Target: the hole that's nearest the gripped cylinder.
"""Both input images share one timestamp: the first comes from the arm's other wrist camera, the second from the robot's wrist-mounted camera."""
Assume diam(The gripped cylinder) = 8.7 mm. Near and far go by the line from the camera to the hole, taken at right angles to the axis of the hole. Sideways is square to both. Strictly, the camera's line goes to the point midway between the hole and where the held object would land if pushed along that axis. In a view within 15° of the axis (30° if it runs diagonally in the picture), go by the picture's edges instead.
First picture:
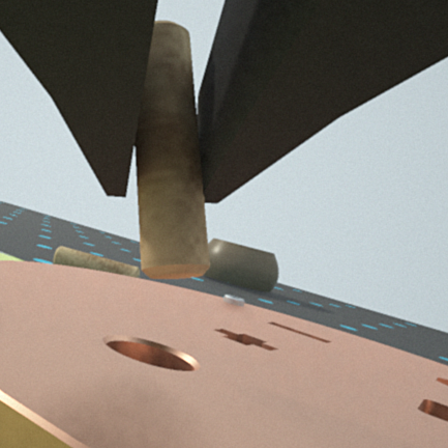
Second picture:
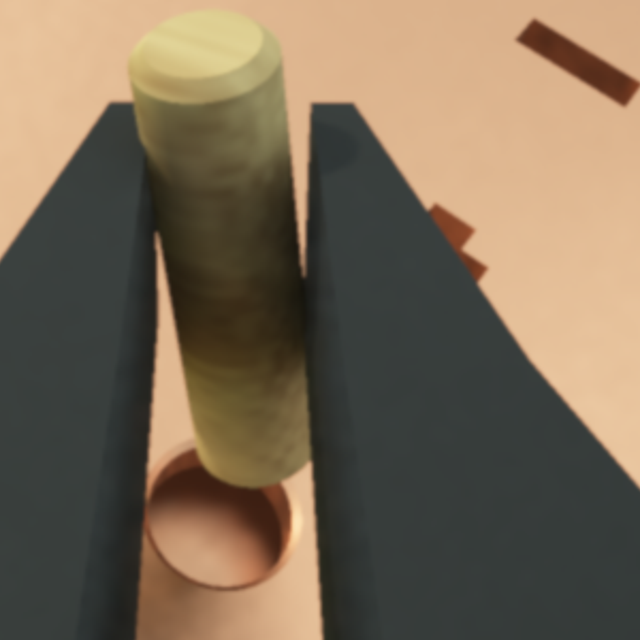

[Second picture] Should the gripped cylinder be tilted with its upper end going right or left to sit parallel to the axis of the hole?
right
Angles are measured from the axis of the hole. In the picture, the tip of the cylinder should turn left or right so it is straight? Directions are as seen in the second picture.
left
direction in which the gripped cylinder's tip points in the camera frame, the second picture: [0.11, 0.79, 0.60]
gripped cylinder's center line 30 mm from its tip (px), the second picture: (211, 109)
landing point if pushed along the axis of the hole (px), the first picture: (157, 352)
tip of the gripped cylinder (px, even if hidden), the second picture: (258, 445)
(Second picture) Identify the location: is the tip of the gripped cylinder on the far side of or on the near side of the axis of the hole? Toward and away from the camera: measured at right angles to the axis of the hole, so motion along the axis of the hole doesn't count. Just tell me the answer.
far side
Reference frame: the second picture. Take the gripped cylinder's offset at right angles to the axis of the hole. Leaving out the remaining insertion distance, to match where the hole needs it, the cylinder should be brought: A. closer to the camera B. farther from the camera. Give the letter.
A
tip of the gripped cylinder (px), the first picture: (176, 276)
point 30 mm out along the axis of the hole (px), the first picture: (208, 120)
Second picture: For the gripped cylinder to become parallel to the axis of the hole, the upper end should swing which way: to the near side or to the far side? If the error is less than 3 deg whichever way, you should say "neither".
near side
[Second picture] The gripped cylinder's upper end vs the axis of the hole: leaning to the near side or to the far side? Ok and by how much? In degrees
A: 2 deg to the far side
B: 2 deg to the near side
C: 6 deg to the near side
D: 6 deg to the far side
D
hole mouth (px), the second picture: (221, 510)
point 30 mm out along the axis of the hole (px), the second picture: (311, 302)
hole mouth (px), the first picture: (151, 351)
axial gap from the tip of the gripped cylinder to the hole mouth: 1.0 cm
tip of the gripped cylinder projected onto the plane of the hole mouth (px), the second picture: (232, 502)
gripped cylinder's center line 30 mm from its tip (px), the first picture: (161, 62)
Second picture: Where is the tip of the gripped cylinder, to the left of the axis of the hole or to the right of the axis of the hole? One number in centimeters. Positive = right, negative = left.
+0.1
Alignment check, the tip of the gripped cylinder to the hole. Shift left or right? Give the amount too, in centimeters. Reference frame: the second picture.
left, 0.1 cm
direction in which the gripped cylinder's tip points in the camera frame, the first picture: [0.04, 0.96, -0.27]
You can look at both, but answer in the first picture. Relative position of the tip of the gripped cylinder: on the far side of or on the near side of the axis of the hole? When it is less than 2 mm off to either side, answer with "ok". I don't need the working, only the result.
ok
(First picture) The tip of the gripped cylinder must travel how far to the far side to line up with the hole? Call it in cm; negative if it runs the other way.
-0.1
